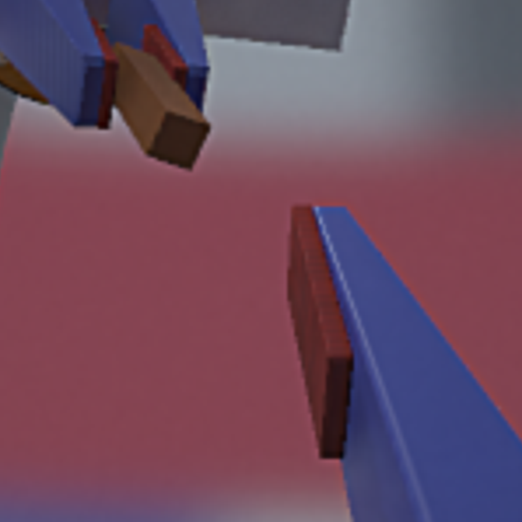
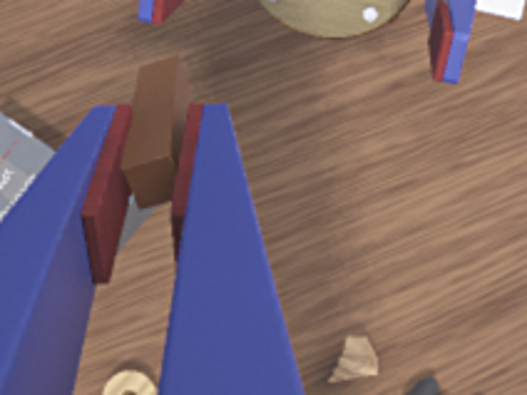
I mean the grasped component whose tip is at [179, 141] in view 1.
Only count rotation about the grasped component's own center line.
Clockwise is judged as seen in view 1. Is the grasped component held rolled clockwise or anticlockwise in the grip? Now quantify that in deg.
Clockwise, 16°

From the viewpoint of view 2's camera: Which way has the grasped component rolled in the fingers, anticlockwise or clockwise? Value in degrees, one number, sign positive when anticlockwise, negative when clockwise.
16
